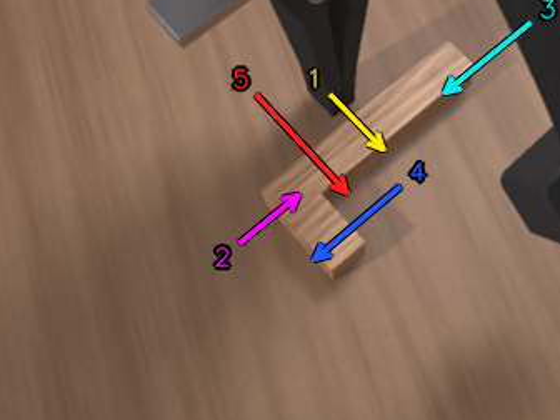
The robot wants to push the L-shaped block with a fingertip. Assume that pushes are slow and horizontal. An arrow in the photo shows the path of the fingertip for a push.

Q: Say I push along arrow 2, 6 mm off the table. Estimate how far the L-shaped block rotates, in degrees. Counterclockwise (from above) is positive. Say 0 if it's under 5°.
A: 0
